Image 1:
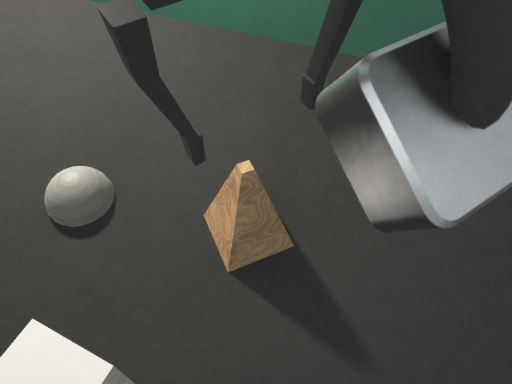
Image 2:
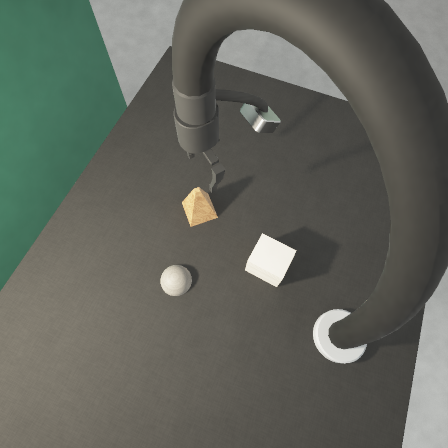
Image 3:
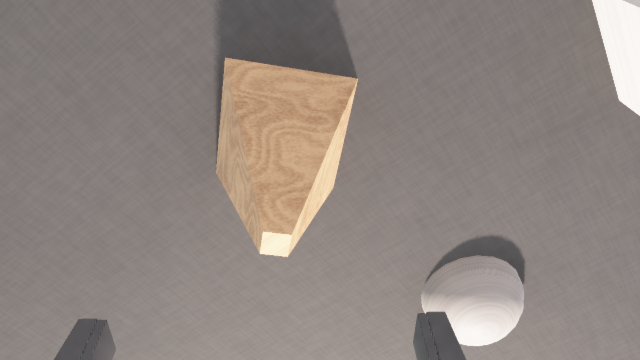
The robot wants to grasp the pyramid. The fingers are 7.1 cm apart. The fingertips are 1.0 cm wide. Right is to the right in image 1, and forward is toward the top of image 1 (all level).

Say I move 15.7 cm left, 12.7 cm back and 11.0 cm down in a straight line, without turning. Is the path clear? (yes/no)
no
